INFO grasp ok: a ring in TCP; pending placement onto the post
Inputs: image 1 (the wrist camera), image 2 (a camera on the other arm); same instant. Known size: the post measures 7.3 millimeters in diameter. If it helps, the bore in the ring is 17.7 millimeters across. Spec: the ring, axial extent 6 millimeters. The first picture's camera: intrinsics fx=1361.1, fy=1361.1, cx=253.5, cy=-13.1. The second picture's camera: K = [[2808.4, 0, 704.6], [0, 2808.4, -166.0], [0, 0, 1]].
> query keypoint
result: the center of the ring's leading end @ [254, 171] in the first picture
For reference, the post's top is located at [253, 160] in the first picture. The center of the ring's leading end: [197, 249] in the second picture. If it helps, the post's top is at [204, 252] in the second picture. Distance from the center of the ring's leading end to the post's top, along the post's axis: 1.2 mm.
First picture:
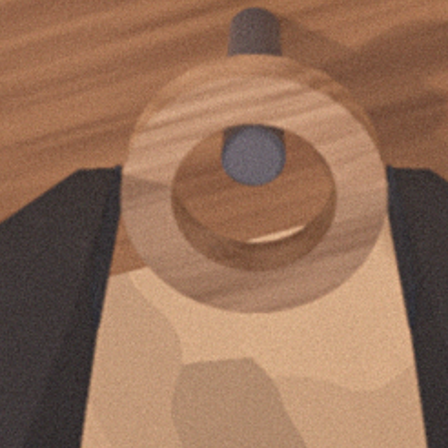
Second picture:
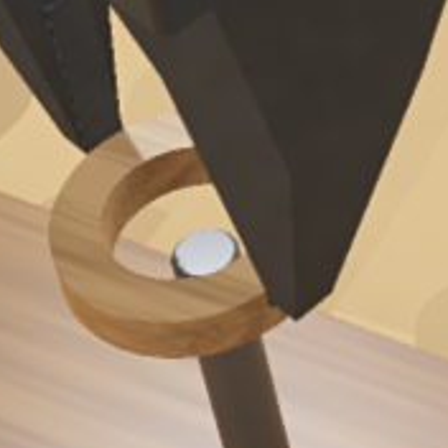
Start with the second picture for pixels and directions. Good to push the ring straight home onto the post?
Yes. It's lined up and straight, so slide it straight on.
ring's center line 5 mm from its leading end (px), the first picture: [254, 193]
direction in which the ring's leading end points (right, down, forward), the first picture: [0.01, -0.34, 0.94]
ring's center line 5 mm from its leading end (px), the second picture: [189, 218]
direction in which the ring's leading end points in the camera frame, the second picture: [0.05, 0.74, 0.67]
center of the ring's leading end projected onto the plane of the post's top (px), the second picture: [199, 257]
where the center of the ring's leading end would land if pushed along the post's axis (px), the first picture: [254, 166]
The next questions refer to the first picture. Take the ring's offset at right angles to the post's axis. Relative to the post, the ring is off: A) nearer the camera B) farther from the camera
B
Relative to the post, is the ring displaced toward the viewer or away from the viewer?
Away from the viewer
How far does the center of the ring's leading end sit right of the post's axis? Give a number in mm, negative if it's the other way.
0
